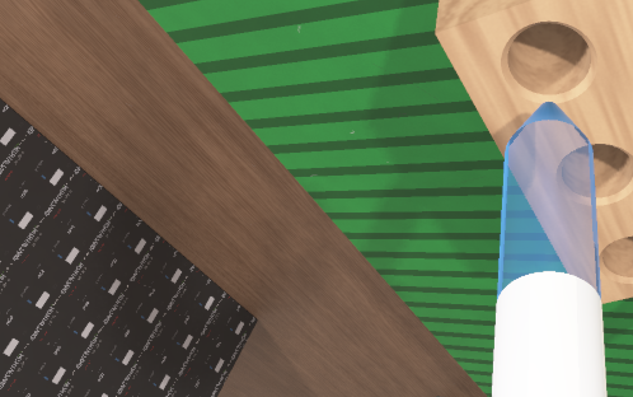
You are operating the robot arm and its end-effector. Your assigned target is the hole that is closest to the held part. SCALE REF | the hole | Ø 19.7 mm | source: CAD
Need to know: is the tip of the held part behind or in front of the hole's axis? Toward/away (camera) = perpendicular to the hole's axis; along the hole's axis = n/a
Behind
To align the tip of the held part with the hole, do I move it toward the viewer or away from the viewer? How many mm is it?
Toward, 1.6 mm
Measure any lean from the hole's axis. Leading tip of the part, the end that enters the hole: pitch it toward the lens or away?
Toward the lens
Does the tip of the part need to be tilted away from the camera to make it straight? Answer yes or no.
no
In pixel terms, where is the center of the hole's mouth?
(549, 64)
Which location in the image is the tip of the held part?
(549, 110)
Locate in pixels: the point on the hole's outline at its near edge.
(549, 27)
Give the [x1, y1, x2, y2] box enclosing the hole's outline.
[507, 27, 591, 99]
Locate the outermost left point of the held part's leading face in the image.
(538, 110)
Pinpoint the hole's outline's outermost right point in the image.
(591, 64)
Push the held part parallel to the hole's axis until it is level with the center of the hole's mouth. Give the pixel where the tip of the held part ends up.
(549, 70)
